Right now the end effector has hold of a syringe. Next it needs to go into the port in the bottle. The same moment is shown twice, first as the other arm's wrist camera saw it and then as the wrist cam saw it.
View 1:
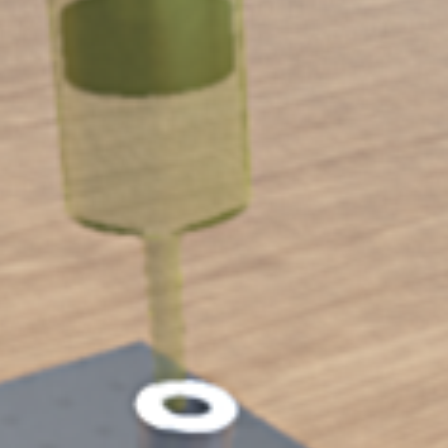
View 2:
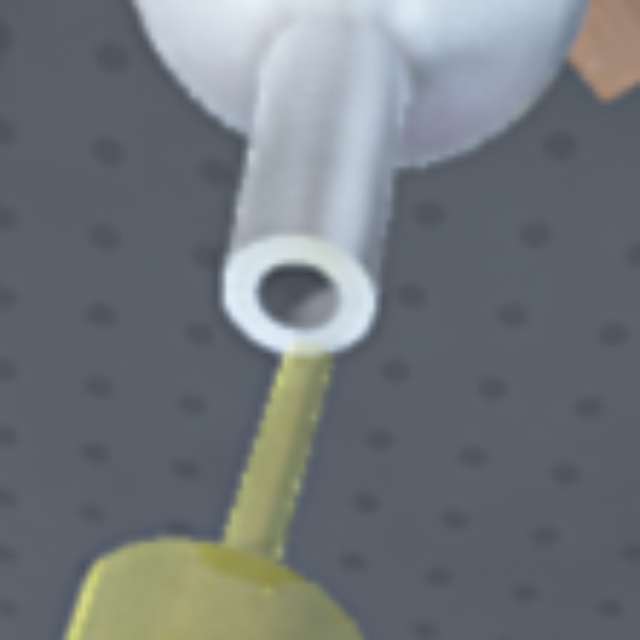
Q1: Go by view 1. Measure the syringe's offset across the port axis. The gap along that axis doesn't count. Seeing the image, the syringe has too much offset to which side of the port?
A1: The left
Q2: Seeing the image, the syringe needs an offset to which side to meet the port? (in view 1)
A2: The right
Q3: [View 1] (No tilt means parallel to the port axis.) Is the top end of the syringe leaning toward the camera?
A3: No
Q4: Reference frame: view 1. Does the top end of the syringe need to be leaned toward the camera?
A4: Yes
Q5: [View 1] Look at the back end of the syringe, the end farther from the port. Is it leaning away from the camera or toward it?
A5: Away
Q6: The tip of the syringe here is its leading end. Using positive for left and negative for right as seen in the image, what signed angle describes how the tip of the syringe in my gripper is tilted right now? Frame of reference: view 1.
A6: -7.0°
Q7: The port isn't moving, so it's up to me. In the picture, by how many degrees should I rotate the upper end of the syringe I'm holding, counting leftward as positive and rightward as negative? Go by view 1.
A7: -7.0°
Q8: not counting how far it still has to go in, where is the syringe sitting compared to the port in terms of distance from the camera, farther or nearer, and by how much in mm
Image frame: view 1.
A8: nearer, 3.1 mm
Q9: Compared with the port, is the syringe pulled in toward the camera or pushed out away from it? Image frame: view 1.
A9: Pulled in
